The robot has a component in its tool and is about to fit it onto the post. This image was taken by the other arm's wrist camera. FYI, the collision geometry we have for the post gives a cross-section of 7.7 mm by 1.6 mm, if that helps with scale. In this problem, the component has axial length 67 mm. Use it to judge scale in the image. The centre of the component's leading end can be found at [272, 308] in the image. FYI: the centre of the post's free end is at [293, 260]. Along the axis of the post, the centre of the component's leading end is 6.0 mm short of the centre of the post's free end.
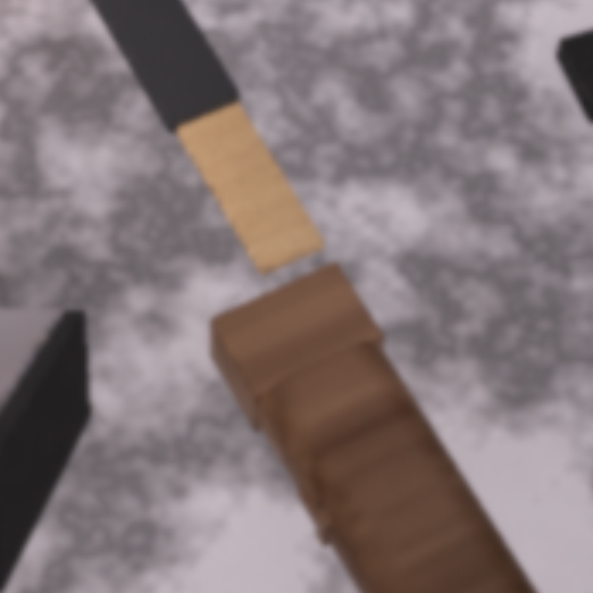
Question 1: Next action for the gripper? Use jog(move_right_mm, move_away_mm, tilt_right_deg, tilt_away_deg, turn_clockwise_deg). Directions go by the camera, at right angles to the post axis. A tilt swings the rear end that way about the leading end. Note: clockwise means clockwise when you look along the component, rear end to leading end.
jog(4.6, 5.0, -1, 0, -1)
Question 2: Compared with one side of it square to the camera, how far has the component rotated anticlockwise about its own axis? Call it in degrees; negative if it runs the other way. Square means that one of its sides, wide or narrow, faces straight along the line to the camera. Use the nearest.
-15.8
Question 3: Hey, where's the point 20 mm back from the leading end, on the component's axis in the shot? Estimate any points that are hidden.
[367, 462]
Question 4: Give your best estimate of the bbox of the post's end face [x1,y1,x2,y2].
[261, 242, 325, 278]
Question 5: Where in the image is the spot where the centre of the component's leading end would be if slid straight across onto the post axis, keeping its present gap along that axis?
[320, 303]
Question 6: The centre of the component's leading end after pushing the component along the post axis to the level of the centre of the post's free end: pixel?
[246, 264]
